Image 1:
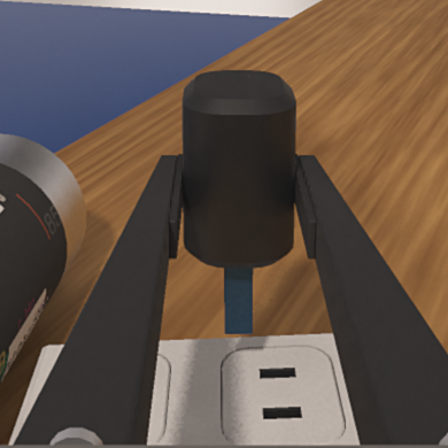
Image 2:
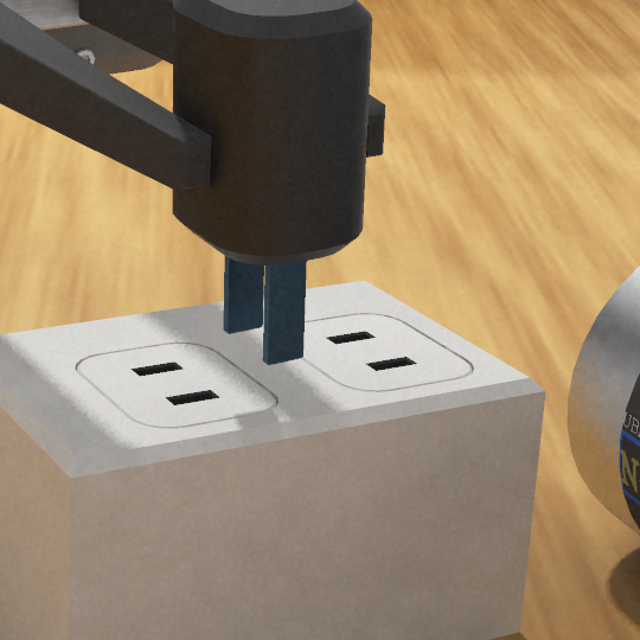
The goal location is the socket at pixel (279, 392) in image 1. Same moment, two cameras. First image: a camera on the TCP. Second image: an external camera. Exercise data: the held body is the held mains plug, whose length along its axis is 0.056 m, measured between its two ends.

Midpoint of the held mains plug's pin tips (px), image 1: (237, 317)
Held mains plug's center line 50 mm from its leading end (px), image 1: (238, 110)
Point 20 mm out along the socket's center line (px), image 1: (276, 310)
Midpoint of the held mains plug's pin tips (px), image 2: (262, 345)
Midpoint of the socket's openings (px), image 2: (174, 383)
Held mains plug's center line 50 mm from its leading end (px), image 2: (270, 34)
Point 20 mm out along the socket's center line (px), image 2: (178, 267)
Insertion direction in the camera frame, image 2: [-0.01, 0.94, 0.33]
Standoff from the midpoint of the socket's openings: 10 mm
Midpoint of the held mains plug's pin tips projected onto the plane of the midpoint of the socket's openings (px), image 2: (259, 404)
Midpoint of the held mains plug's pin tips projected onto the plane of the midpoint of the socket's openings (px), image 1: (239, 355)

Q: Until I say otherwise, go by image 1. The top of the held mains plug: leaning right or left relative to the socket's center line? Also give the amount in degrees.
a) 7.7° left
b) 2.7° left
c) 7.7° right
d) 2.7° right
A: d

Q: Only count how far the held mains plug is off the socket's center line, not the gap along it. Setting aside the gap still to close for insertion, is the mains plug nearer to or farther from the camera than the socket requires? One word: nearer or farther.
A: farther

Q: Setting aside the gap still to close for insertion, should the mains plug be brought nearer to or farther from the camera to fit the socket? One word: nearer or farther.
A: nearer

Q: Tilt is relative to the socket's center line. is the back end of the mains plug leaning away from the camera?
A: yes

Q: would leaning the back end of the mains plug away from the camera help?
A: no
